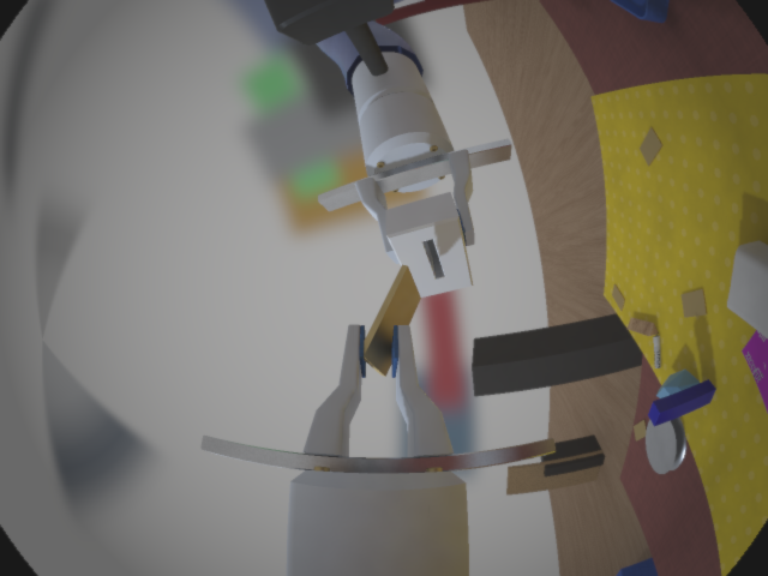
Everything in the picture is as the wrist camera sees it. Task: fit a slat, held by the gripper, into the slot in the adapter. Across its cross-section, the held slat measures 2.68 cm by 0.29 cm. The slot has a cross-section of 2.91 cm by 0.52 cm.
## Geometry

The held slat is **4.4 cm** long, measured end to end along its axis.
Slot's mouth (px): (434, 260)
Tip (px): (412, 282)
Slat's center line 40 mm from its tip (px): (376, 359)
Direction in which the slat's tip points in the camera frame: [0.42, -0.81, 0.42]
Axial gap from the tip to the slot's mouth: 17 mm
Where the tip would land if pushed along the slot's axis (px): (410, 256)
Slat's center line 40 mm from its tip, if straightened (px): (418, 360)
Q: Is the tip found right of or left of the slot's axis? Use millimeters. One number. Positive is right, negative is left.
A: -12
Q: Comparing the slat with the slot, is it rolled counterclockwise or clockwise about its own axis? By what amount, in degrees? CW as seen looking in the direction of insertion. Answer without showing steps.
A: Clockwise, 2.9 degrees
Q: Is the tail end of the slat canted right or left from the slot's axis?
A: Left
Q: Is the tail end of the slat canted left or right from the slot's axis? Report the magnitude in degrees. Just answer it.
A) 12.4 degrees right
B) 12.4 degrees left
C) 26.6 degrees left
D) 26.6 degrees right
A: C
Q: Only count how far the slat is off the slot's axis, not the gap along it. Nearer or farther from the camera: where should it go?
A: farther
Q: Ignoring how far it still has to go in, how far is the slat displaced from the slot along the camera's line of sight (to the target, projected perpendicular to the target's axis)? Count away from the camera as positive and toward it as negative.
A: -5 mm
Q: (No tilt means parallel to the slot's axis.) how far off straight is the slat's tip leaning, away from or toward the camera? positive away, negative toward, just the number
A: -7.3°
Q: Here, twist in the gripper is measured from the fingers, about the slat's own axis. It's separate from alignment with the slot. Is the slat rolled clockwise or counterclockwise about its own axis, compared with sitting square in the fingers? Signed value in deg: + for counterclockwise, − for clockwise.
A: 21.5
